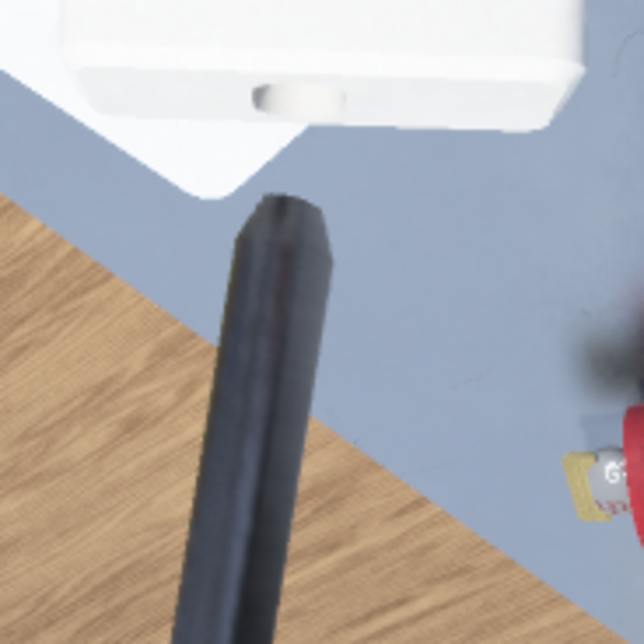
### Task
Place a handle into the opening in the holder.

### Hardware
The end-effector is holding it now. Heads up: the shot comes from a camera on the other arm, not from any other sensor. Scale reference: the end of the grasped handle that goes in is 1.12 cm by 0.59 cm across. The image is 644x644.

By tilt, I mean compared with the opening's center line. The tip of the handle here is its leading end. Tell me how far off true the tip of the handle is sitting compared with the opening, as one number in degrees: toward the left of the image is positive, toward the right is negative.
-7.3°
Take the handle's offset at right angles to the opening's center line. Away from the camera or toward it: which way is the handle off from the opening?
away
